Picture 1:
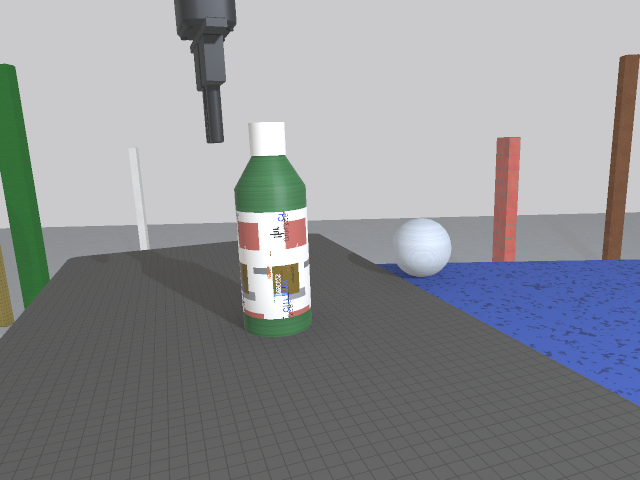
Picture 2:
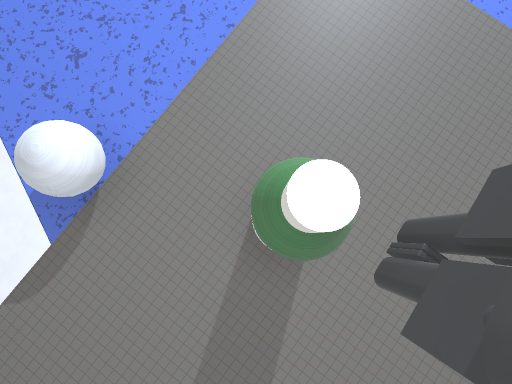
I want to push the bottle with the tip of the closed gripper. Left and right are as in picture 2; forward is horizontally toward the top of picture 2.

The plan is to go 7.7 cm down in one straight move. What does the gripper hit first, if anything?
Nothing
